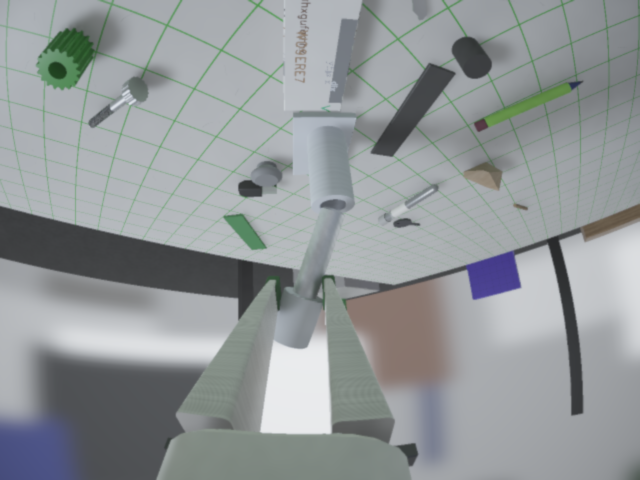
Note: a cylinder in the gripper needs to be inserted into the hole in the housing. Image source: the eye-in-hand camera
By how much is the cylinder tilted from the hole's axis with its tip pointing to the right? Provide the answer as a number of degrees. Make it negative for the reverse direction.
24.5
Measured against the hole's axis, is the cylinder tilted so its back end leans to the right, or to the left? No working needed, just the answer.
Left
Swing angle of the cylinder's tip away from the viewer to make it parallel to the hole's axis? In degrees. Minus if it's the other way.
18.5
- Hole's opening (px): [333, 205]
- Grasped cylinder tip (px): [333, 210]
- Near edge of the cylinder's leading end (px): [332, 208]
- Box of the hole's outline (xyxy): [320, 199, 345, 211]
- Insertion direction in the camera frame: [-0.07, -0.93, 0.35]
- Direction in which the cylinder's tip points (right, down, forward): [0.33, -0.95, 0.01]
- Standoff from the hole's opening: 3.7 mm
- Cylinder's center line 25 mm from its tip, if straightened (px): [337, 244]
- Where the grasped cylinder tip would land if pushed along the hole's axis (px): [333, 205]
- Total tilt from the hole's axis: 30.3°
